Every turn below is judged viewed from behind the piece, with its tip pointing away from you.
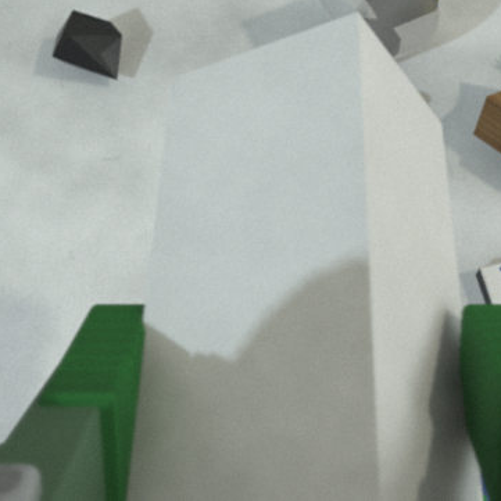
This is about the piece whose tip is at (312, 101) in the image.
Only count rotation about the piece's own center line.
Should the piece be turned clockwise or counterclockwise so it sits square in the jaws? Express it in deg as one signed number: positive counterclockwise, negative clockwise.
-28.9
